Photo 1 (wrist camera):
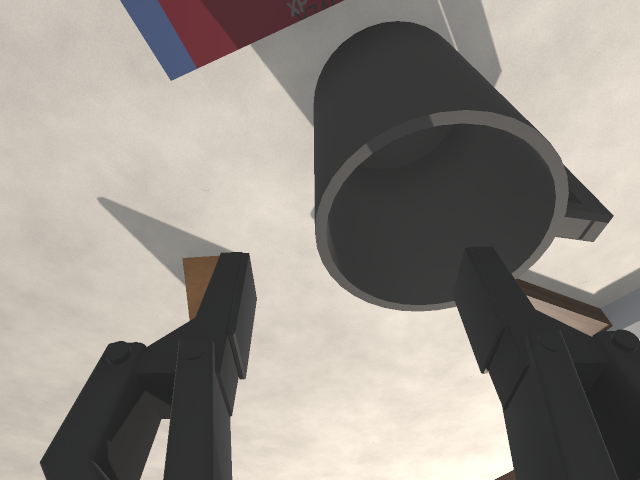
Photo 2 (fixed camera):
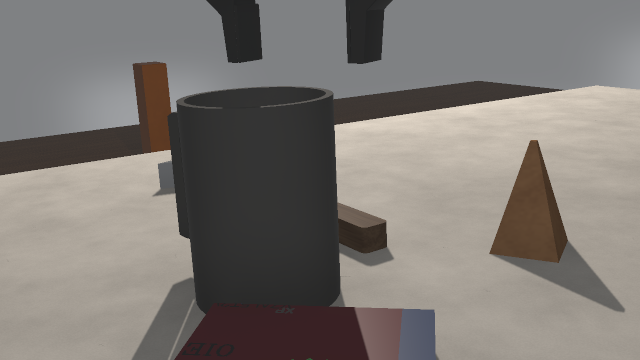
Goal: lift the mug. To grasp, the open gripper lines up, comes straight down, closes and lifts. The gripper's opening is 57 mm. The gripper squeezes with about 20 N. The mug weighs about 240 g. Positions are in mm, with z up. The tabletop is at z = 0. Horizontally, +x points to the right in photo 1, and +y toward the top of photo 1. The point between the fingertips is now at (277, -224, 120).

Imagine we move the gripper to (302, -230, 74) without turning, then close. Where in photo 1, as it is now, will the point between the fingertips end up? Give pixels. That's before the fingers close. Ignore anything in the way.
(411, 199)

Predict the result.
A finger hits the mug on the way in.
